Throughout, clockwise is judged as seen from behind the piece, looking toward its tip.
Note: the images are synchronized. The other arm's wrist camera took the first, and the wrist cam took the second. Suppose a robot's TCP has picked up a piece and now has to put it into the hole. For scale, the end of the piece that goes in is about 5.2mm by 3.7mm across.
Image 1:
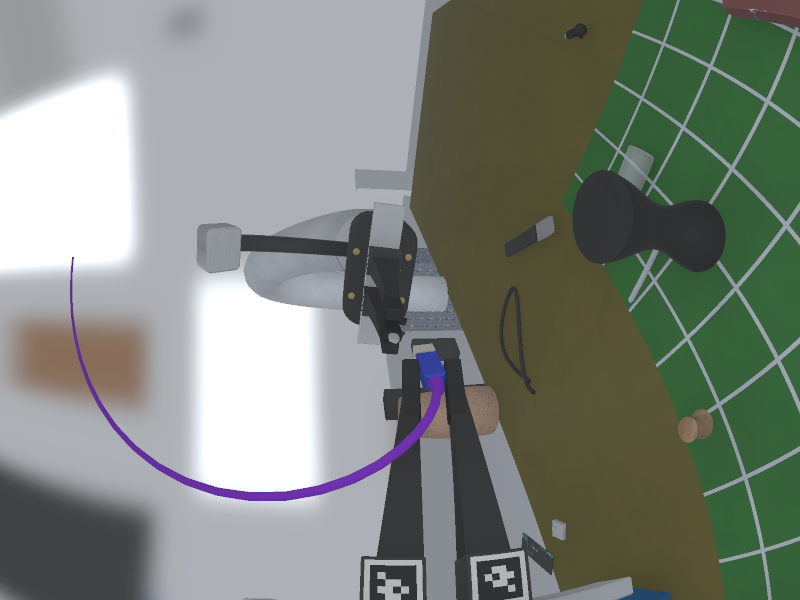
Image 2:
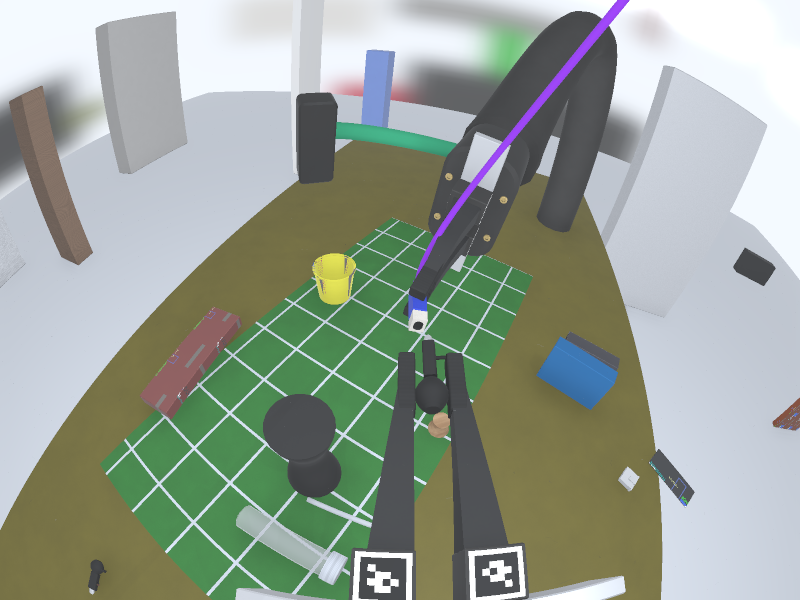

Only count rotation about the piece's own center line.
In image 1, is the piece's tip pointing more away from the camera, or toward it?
toward
